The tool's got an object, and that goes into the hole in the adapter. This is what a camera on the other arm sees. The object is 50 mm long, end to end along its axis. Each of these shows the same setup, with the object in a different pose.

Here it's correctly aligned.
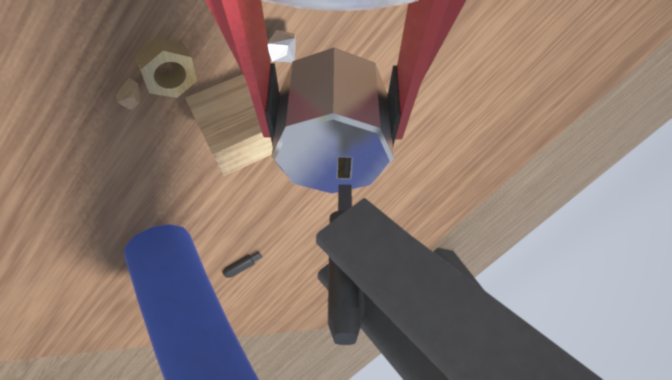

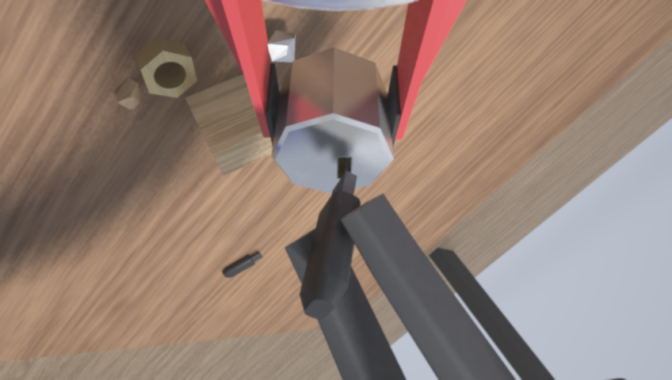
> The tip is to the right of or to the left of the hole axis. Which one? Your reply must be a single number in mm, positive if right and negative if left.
0

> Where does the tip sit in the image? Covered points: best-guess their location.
(344, 183)

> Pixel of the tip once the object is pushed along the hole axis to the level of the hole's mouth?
(344, 168)

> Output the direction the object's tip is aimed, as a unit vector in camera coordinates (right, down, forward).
[0.15, -0.71, 0.69]

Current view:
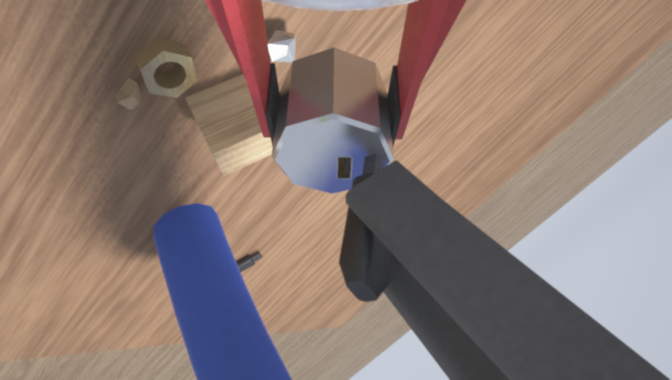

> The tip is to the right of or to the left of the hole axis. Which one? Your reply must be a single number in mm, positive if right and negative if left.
12

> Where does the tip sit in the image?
(377, 166)

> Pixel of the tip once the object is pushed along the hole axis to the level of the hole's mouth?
(377, 161)

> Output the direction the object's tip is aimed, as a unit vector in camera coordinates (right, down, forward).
[0.15, -0.74, 0.66]

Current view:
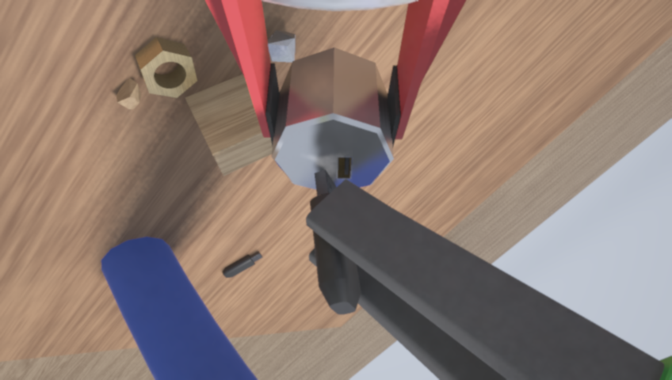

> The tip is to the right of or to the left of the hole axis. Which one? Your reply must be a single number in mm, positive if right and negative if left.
-7

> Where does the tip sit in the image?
(325, 179)

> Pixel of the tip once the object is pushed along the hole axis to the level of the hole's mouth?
(325, 177)

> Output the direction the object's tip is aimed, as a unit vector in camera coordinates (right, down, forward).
[-0.12, -0.81, 0.57]

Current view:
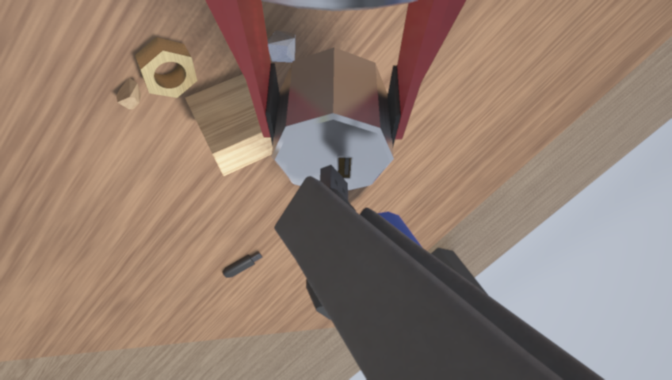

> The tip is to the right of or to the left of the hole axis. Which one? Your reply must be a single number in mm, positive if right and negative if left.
-4

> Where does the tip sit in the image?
(334, 175)

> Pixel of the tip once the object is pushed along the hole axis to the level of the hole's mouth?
(334, 161)

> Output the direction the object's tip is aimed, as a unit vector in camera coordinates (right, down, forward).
[0.01, -0.79, 0.62]

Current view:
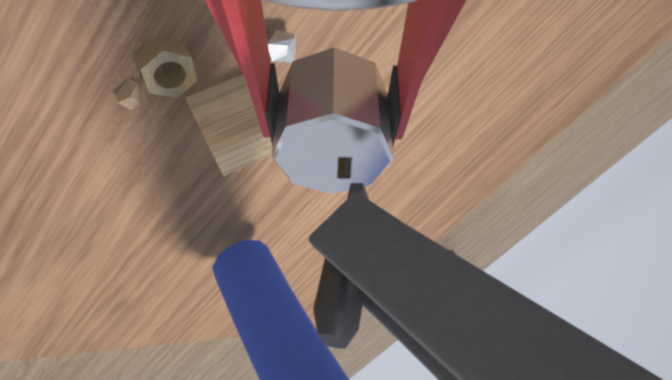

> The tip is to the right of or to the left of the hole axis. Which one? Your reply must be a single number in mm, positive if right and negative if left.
6

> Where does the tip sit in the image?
(360, 193)

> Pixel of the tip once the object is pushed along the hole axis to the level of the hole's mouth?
(359, 160)

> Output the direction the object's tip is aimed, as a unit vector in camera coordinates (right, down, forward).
[0.19, -0.80, 0.58]
